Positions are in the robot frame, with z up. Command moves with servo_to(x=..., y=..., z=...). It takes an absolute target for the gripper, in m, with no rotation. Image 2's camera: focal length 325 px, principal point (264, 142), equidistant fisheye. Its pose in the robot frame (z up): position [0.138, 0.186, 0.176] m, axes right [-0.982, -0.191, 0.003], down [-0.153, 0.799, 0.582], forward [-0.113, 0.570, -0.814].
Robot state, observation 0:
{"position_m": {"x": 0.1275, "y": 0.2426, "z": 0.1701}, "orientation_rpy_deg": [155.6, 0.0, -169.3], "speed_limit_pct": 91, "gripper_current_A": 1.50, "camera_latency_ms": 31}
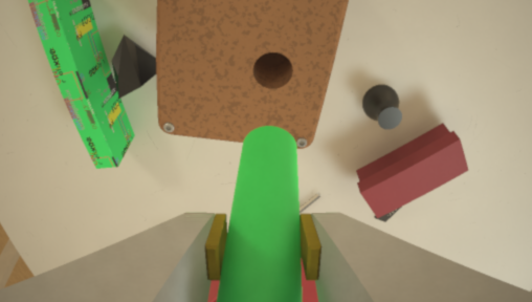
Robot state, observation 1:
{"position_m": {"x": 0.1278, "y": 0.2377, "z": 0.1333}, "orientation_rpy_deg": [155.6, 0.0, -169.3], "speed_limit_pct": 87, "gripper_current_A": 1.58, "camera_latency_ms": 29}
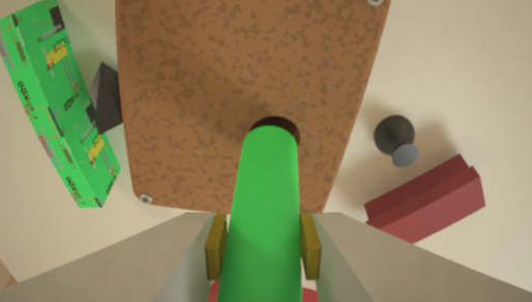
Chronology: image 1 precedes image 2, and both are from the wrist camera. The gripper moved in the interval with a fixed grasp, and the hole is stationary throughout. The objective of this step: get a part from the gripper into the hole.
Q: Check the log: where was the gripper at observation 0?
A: {"x": 0.1275, "y": 0.2426, "z": 0.1701}
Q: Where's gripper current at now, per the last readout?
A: 1.58 A
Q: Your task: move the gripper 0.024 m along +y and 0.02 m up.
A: servo_to(x=0.1278, y=0.2617, z=0.1533)
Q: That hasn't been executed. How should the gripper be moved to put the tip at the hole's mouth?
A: servo_to(x=0.1266, y=0.2376, z=0.1304)
